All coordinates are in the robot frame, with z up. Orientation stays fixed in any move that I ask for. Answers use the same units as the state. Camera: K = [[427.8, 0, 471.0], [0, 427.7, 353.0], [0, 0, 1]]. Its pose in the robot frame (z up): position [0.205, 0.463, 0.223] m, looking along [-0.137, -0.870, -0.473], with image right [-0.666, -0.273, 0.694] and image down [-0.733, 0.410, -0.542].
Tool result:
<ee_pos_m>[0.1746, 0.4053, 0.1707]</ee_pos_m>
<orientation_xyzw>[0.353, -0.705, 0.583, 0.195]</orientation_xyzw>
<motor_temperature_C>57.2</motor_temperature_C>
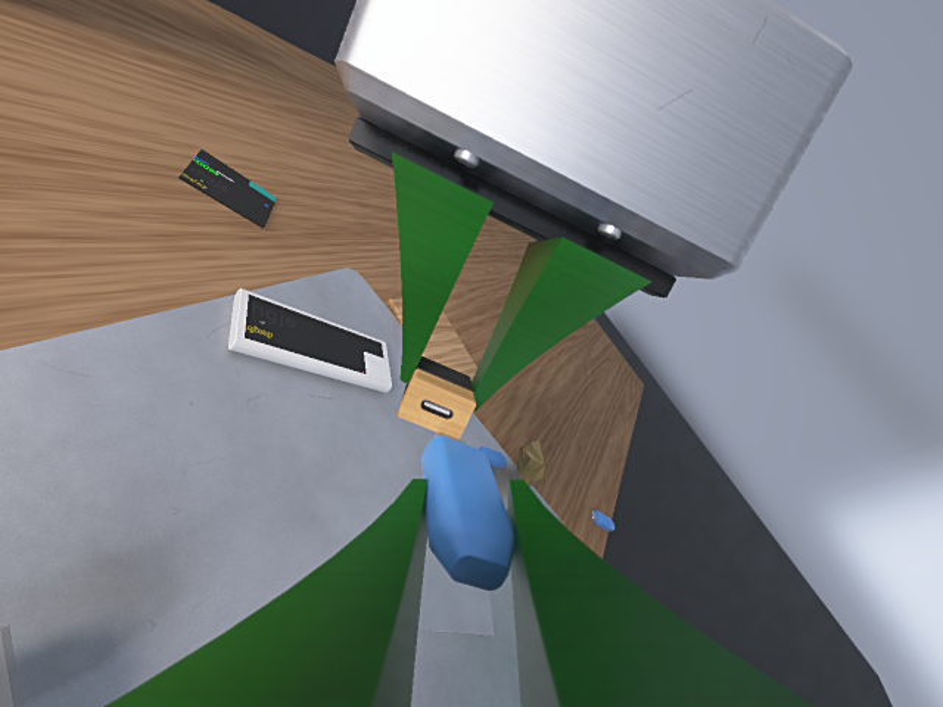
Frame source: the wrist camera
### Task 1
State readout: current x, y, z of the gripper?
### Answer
[0.1746, 0.4053, 0.1707]
